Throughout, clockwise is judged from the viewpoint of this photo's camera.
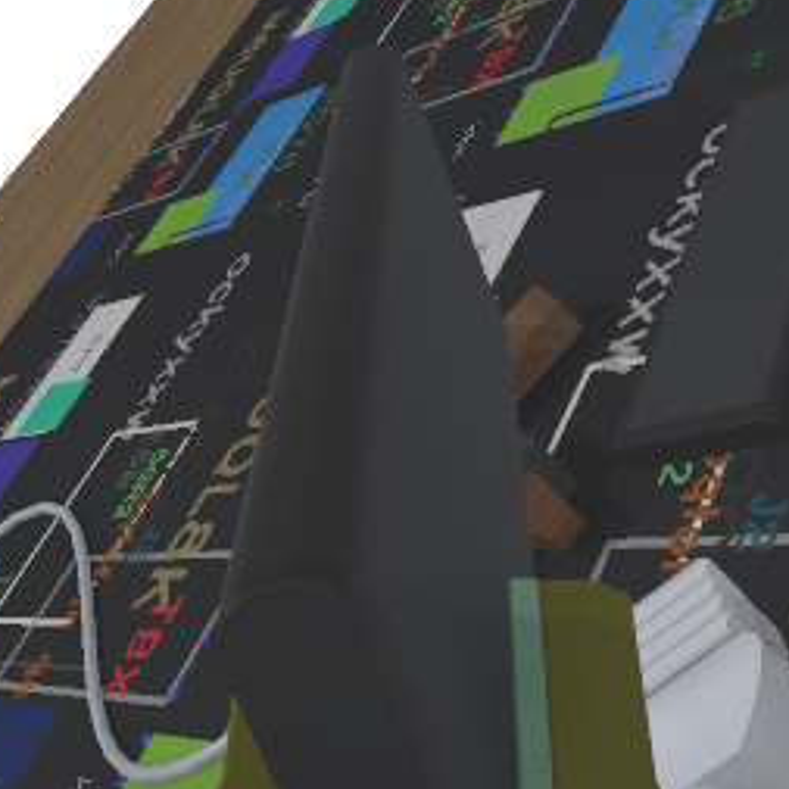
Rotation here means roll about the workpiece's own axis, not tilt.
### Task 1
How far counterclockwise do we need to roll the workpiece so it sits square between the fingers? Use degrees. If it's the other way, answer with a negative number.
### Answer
-20
